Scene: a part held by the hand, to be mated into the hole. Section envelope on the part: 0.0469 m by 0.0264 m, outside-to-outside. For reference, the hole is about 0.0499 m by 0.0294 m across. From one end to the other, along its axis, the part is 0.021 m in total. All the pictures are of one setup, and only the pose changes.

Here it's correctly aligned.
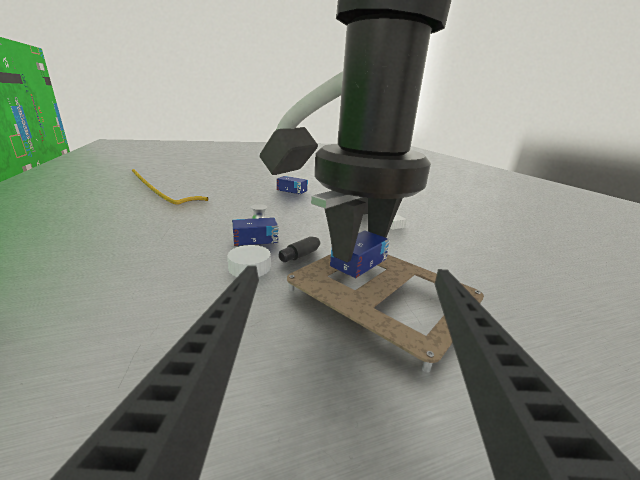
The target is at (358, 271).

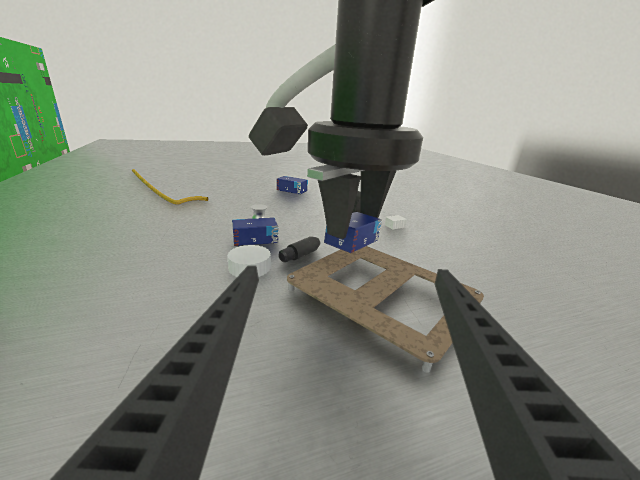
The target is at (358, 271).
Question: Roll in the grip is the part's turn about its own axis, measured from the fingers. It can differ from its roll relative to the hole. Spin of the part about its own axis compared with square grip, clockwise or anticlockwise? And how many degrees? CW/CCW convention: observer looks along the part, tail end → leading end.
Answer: anticlockwise, 1°
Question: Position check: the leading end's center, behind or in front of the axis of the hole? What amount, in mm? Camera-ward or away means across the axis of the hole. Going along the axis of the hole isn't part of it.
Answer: behind, 5.6 mm
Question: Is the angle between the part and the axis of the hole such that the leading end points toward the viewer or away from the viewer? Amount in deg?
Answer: toward, 5°
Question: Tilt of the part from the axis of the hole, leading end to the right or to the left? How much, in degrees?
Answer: left, 3°

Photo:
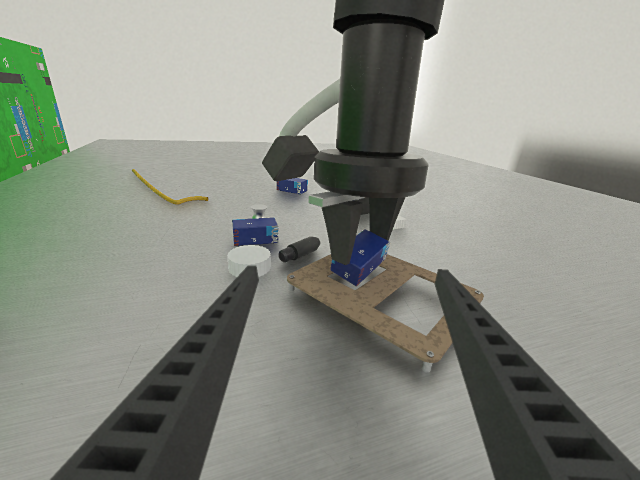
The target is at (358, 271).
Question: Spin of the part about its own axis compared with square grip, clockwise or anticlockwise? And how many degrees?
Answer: anticlockwise, 7°
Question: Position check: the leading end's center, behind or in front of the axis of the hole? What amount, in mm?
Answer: behind, 0.2 mm
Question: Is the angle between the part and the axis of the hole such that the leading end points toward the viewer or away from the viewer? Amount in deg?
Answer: away, 13°
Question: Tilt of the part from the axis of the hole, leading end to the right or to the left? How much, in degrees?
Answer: left, 5°

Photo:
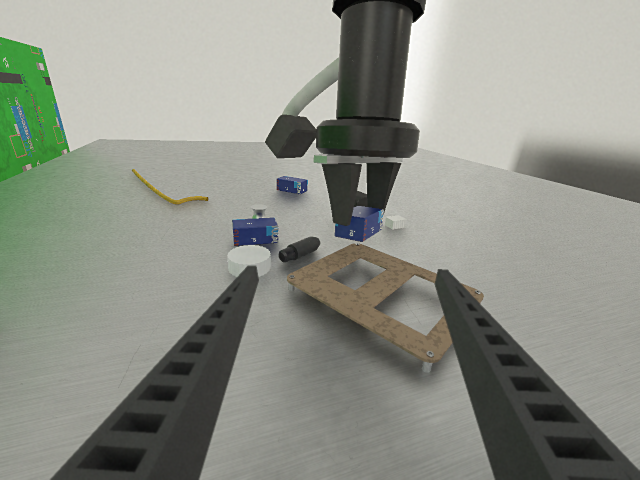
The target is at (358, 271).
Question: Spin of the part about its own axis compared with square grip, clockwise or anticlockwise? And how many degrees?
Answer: anticlockwise, 11°
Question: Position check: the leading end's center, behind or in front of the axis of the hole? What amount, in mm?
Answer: behind, 24.7 mm
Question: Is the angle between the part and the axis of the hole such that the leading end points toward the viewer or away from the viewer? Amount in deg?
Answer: toward, 7°
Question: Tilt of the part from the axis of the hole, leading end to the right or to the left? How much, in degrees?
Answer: right, 2°
